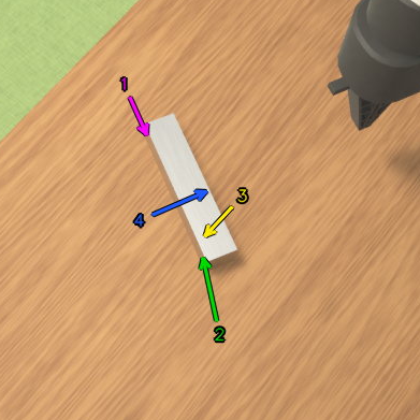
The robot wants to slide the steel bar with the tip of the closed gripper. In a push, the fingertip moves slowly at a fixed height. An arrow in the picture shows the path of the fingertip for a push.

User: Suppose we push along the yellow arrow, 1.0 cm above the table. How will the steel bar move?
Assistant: It slides, and turns clockwise by about 20° (seen from above).
